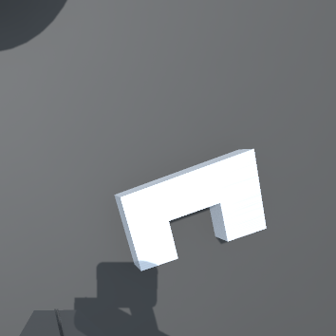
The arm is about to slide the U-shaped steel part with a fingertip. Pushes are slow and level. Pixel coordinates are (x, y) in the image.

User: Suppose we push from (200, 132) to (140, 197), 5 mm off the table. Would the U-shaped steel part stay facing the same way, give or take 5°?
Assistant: No
